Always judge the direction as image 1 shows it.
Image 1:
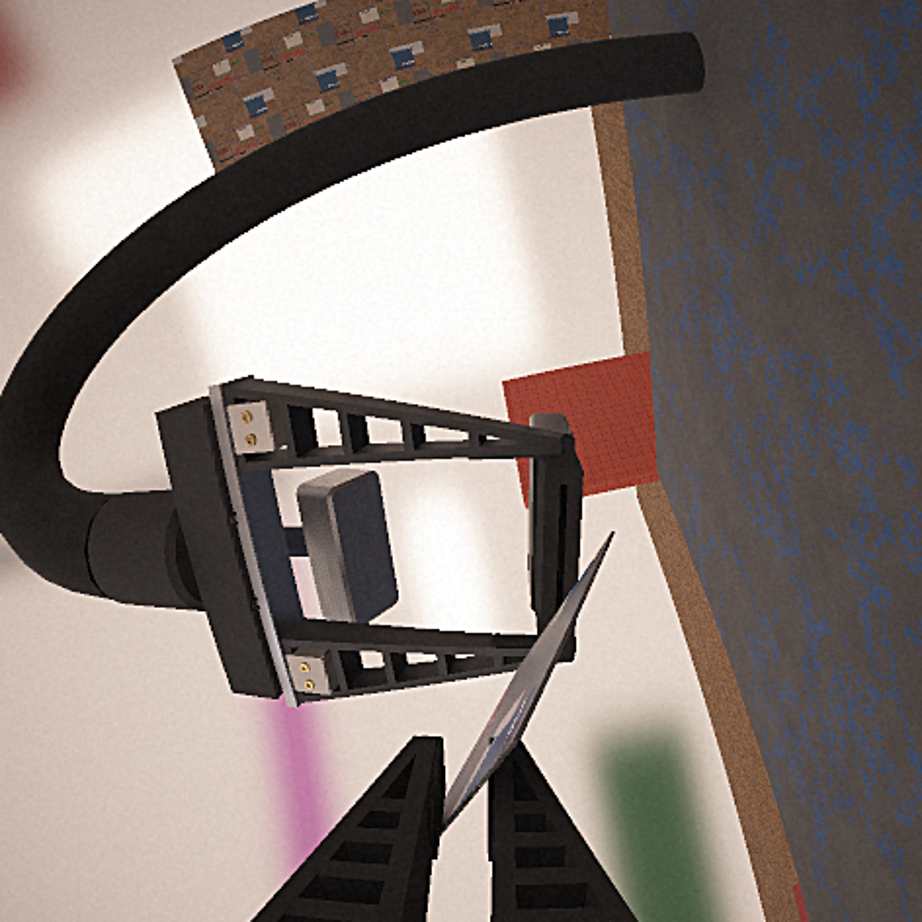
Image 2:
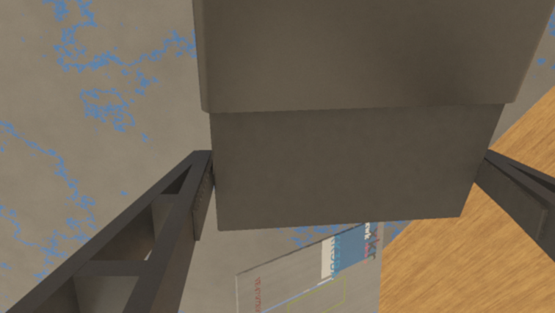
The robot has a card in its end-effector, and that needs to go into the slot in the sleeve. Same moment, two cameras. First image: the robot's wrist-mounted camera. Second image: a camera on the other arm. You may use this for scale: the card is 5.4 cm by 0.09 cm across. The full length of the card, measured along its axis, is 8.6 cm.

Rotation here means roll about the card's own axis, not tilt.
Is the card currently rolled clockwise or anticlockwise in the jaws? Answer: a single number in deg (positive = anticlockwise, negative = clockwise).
-28
